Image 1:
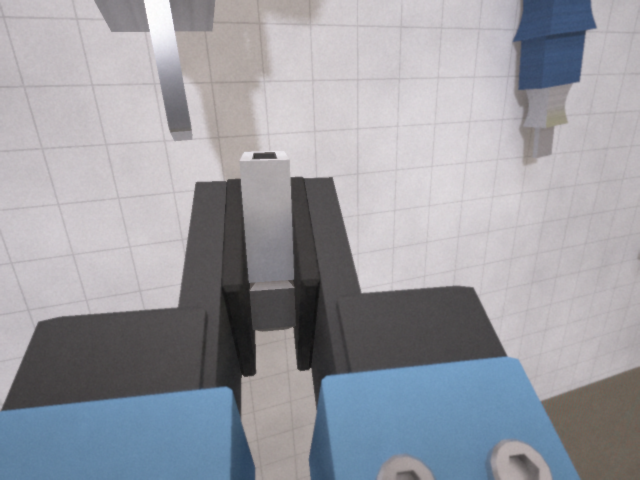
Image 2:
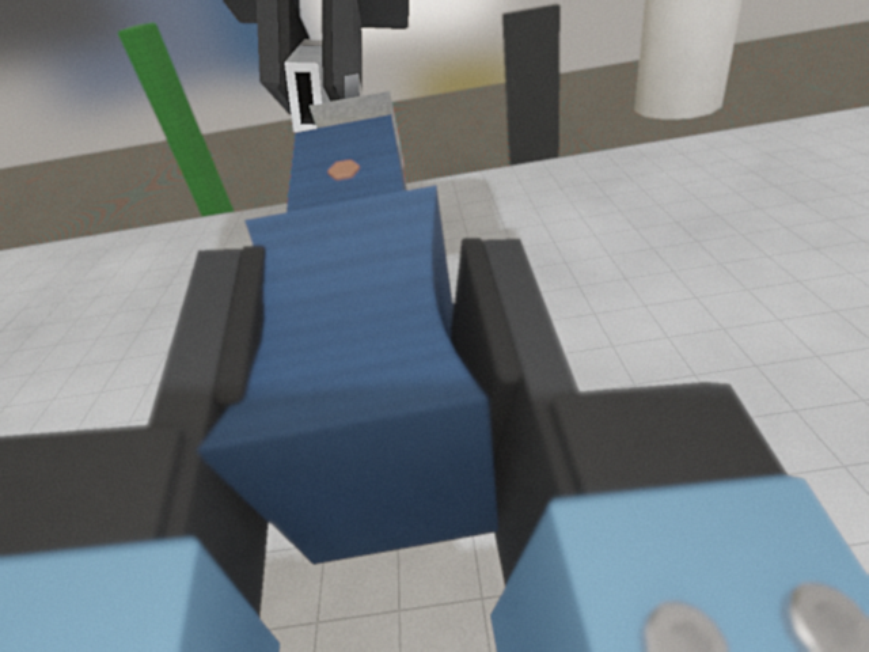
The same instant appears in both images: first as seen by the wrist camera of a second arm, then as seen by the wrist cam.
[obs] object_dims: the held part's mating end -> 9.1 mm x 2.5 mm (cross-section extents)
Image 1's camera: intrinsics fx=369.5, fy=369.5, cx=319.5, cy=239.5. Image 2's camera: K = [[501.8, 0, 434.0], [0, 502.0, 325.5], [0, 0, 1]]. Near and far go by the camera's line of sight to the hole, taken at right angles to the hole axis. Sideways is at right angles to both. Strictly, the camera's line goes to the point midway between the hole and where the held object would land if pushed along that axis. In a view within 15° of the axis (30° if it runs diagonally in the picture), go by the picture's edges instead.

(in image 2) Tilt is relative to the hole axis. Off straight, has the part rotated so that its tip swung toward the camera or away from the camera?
Toward the camera

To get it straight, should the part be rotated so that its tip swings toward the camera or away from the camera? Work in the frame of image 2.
Away from the camera

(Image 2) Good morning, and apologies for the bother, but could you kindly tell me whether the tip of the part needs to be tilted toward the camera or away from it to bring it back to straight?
Away

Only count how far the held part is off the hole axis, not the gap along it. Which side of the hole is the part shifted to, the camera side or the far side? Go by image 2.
The camera side, 5.6 mm.

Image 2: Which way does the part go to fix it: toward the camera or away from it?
Away from the camera, 5.6 mm.

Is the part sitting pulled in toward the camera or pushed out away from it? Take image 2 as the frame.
Pulled in toward the camera, 5.6 mm.

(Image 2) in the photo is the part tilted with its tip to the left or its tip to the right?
left

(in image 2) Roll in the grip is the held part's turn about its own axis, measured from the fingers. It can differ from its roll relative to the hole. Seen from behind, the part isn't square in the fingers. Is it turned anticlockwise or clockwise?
anticlockwise

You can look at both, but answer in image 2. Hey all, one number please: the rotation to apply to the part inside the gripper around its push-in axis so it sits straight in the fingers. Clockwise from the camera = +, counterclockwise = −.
10°

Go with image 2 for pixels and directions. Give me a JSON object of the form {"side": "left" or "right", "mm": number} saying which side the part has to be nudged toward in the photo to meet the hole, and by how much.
{"side": "left", "mm": 8.5}

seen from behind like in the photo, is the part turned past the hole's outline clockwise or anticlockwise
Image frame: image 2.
anticlockwise

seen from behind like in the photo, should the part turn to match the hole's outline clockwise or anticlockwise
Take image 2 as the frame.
clockwise

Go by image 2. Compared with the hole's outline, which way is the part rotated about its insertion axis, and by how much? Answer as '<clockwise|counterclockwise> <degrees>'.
counterclockwise 10
